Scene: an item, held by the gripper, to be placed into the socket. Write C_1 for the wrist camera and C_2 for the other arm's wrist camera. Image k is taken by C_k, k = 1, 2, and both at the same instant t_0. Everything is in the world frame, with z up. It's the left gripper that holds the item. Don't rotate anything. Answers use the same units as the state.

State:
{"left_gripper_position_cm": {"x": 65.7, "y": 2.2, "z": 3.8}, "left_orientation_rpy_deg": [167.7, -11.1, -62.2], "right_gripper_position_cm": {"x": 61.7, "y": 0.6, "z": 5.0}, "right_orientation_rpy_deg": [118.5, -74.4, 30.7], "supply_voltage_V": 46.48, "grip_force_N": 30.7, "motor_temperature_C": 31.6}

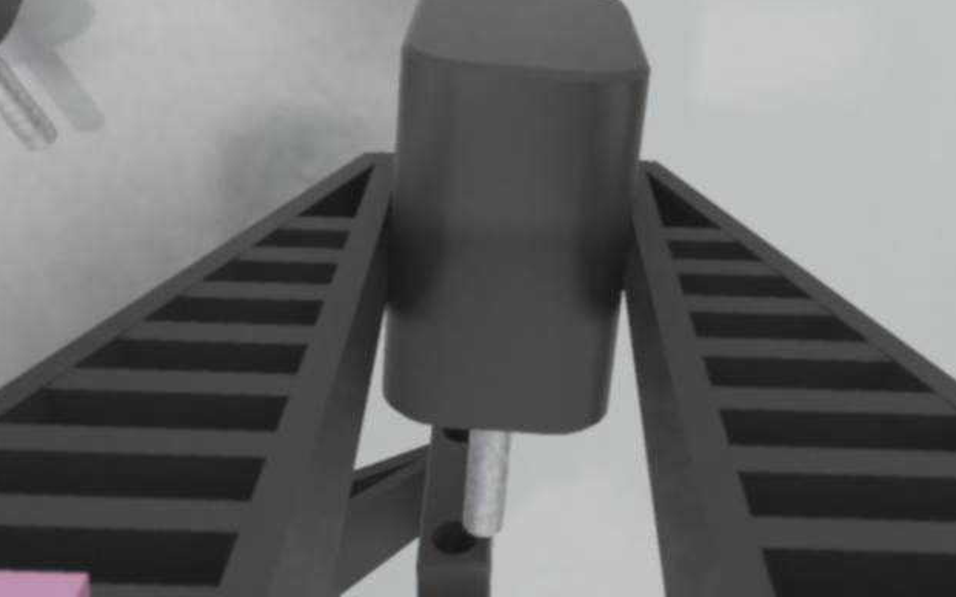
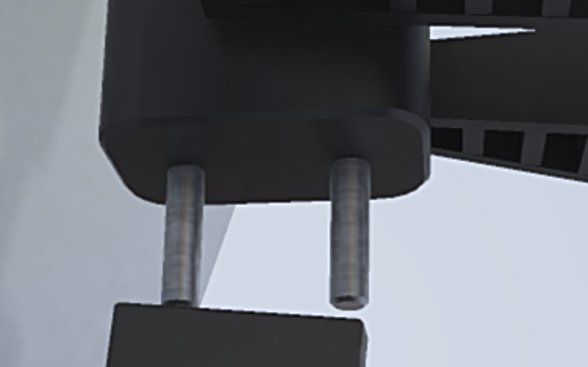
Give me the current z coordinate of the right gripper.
5.0
